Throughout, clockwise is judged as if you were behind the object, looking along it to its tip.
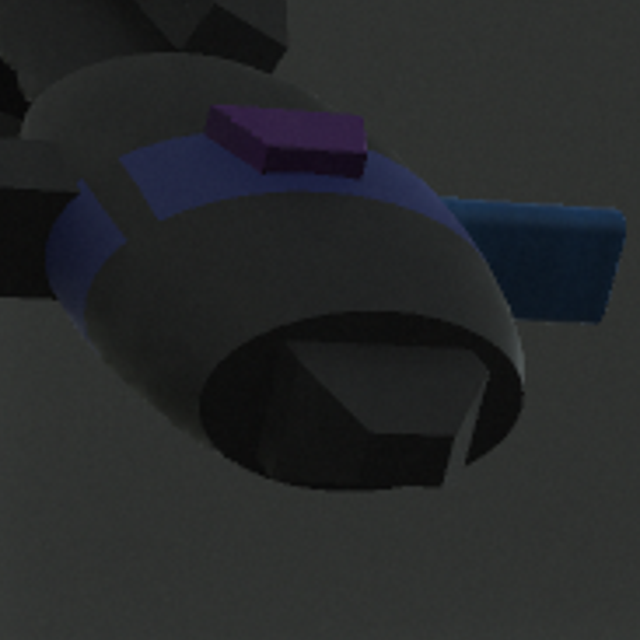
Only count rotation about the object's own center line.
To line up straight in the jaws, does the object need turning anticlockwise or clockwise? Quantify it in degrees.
25° anticlockwise
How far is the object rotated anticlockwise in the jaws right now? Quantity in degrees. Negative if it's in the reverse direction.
-25
